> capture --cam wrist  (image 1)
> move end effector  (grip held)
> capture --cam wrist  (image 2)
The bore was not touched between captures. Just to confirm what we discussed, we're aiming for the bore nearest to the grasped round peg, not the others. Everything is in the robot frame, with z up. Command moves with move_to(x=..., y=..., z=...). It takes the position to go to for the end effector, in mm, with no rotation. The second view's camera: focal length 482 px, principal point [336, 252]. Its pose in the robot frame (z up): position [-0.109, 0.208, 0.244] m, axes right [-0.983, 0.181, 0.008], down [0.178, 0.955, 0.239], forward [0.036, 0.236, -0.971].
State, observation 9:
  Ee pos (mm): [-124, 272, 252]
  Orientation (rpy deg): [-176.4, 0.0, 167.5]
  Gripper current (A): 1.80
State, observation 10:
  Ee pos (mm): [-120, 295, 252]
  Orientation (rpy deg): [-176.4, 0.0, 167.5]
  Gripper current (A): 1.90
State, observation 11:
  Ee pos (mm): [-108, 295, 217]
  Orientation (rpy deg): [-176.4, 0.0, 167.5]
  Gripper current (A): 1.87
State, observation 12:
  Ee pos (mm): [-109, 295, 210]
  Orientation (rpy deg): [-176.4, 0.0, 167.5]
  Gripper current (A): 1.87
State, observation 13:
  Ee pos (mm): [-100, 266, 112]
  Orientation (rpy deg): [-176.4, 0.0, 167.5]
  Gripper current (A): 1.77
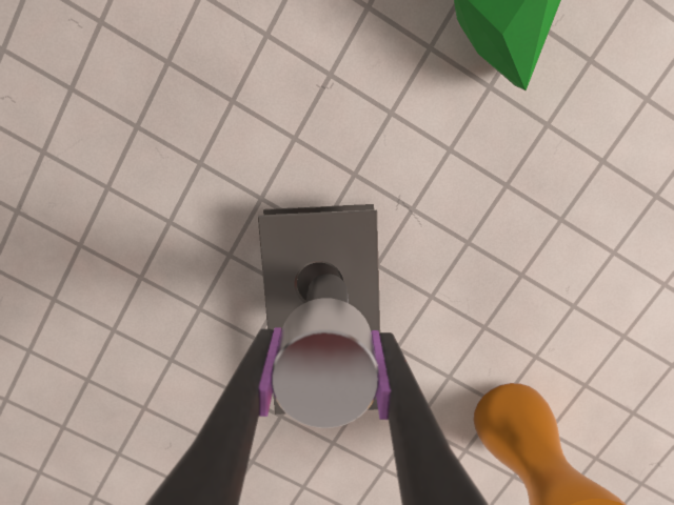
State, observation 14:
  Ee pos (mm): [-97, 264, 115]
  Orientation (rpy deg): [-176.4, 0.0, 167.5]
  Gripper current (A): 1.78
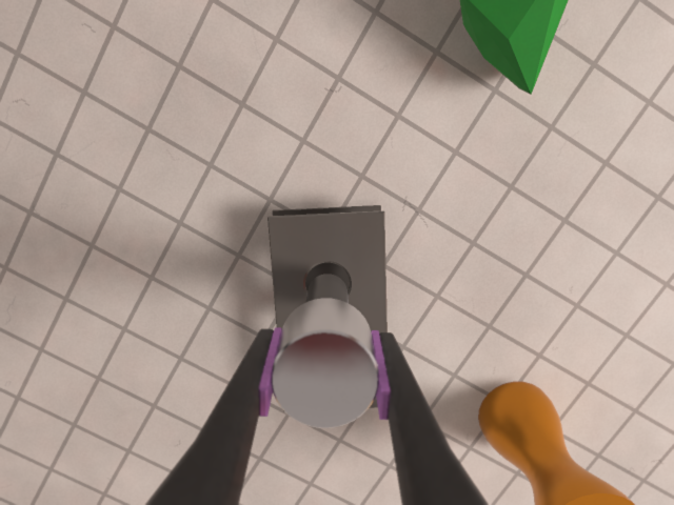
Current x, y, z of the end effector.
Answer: [-97, 264, 115]
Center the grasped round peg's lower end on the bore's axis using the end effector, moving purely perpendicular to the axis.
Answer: move_to(x=-97, y=263, z=115)
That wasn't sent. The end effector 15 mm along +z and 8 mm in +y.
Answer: move_to(x=-97, y=272, z=130)
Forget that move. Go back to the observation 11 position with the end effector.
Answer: move_to(x=-108, y=295, z=217)
